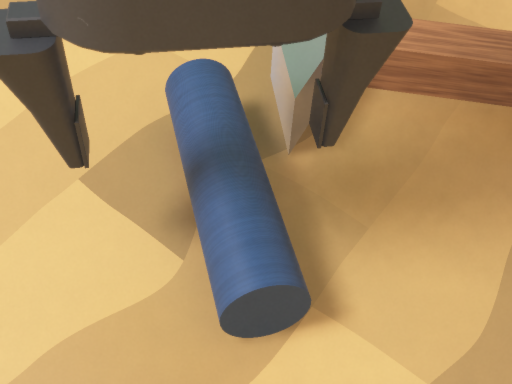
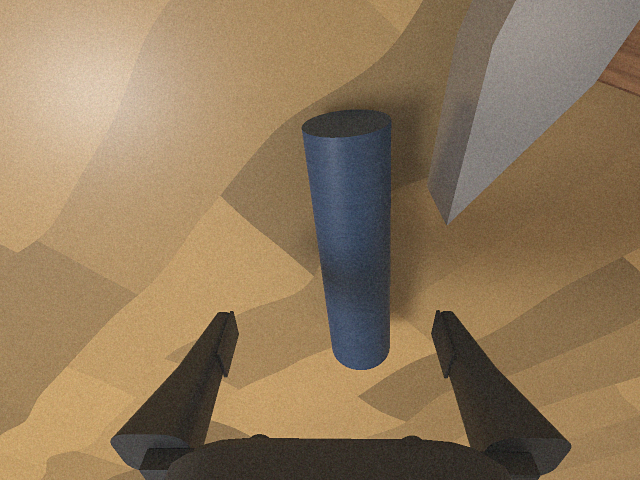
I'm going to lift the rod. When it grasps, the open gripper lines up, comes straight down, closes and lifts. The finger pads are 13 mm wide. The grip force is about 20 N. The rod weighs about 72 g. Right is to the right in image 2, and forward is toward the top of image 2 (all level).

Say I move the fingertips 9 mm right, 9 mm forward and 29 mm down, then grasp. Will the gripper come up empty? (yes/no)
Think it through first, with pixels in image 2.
Open fingertips: [269, 256] and [441, 255]
Their height above the table: 14 mm
Way in: clear.
The fingers overlap it by 16 mm from their tips.
Width at the pads: 30 mm
Once gripped, the pads press on it about 5° from head-on.
Weight: about 72 g
Center of mass: [354, 257], 1 mm horizontally from the middle of where it's gripped
The pads can hold that.
Answer: no
